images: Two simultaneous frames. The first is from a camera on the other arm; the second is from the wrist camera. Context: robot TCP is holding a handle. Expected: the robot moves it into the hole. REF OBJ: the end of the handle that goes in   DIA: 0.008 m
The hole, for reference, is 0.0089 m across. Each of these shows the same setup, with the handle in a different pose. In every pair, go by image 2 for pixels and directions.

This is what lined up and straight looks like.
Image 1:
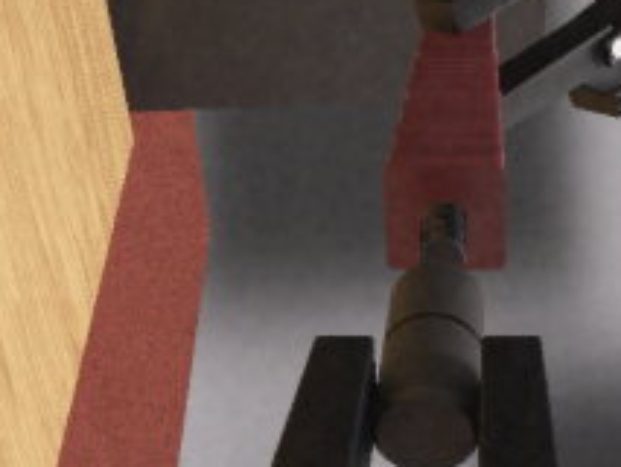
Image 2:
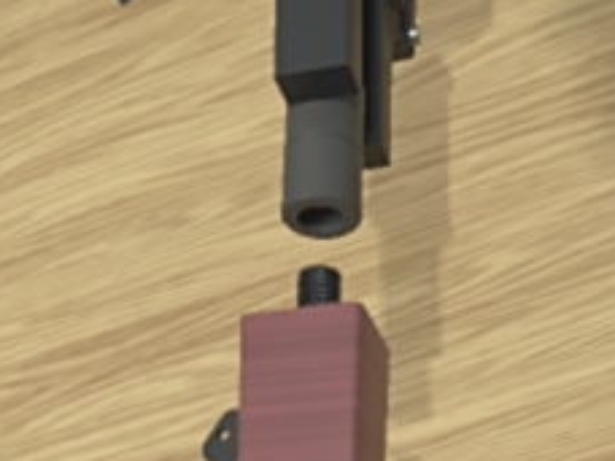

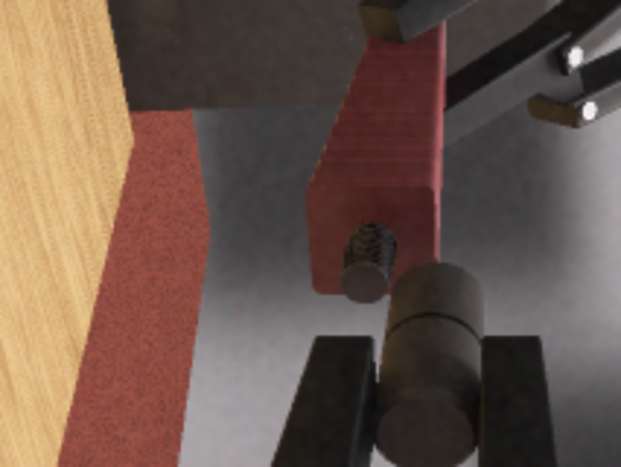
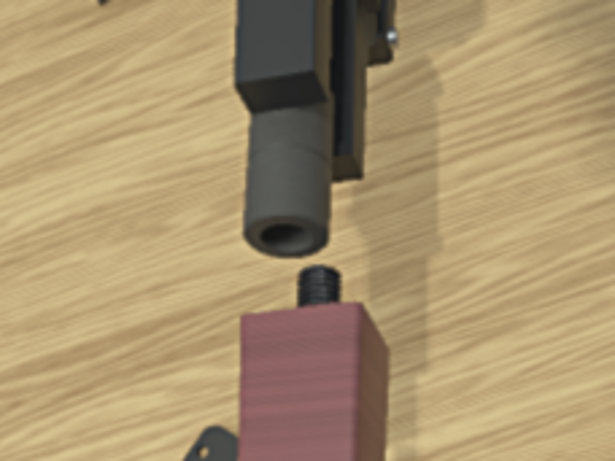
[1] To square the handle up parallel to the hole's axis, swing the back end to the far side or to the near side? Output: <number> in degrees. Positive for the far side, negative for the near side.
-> 0.0

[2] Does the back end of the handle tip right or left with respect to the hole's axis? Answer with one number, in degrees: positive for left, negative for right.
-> 0.0

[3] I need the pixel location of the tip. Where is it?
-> [319, 274]

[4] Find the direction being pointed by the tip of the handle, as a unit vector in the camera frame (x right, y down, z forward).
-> [0.00, -0.93, 0.38]

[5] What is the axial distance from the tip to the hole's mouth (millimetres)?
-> 0.9

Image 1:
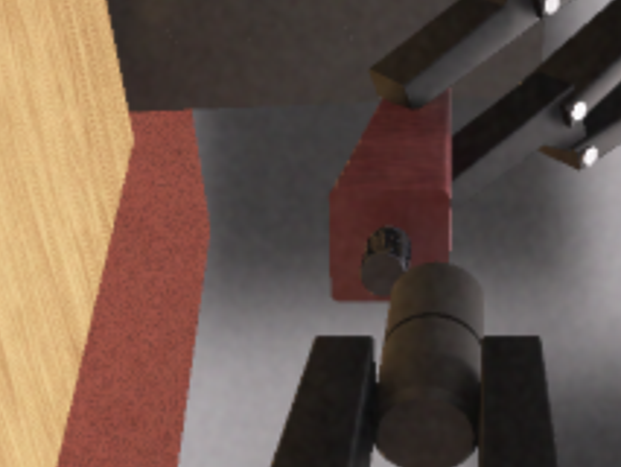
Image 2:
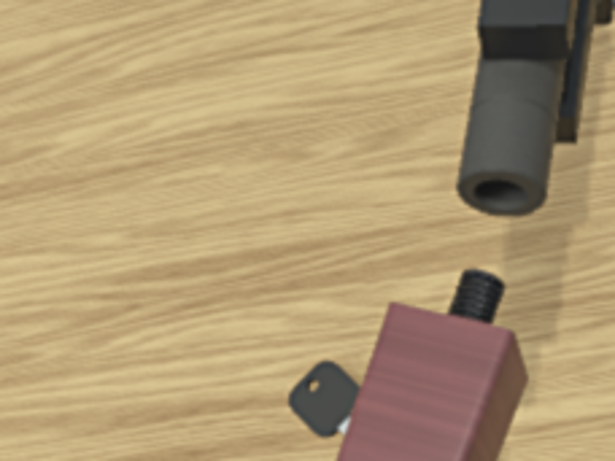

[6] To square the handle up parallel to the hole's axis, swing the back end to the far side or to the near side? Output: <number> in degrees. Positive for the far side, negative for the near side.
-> -2.9

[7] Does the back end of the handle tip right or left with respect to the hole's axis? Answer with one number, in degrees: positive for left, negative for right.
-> +10.3

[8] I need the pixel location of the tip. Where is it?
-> [484, 279]

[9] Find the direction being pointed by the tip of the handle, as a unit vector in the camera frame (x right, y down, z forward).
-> [0.34, -0.90, 0.26]

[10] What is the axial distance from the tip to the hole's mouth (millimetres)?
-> 10.2
